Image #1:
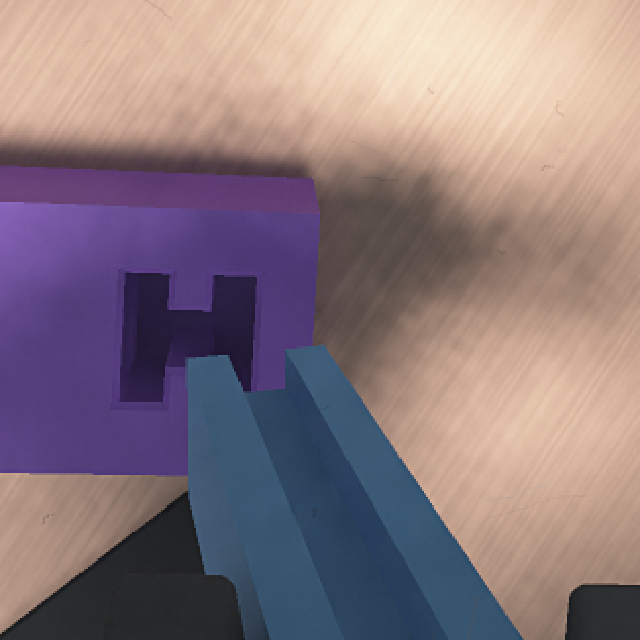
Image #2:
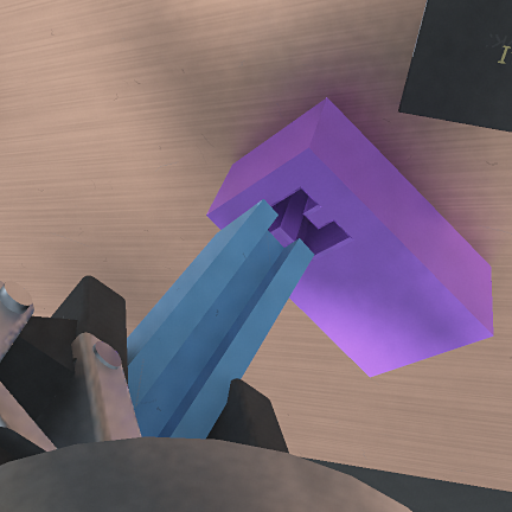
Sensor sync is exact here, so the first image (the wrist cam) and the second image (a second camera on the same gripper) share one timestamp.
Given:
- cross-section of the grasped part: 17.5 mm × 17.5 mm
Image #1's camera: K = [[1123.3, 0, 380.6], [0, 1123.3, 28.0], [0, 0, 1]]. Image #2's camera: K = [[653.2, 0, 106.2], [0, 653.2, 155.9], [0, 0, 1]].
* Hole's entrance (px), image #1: [187, 340]
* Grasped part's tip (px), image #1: [256, 418]
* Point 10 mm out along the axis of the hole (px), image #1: [181, 364]
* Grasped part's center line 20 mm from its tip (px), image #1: [285, 488]
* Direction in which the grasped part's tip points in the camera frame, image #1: [-0.27, -0.05, 0.96]
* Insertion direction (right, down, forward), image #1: [-0.10, -0.05, 0.99]
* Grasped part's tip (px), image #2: [264, 242]
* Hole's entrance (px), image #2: [298, 230]
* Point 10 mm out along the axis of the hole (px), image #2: [290, 252]
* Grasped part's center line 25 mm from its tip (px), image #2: [223, 298]
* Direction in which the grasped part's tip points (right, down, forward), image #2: [0.53, -0.39, 0.75]
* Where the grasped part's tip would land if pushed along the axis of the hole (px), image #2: [281, 198]
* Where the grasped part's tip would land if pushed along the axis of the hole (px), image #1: [258, 365]
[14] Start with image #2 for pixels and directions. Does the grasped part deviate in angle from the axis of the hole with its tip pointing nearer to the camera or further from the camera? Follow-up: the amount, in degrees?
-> 5° further
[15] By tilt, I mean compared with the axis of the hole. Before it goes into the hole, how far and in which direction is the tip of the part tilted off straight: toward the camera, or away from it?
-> 5° away from the camera
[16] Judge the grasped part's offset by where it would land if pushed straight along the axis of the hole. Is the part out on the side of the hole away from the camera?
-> No
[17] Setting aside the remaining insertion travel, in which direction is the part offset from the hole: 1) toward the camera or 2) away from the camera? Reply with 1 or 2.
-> 1
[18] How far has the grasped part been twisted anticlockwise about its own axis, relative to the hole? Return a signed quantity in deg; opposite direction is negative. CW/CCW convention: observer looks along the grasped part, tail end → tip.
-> 4
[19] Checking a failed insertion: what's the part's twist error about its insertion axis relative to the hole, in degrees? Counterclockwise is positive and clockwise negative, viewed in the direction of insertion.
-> 4°
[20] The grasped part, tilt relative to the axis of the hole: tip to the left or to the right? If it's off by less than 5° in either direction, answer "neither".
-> Right
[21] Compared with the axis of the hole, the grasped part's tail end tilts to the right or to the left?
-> Left
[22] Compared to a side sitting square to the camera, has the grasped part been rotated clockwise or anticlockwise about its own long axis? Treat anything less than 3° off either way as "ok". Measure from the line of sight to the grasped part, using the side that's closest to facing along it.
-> Clockwise
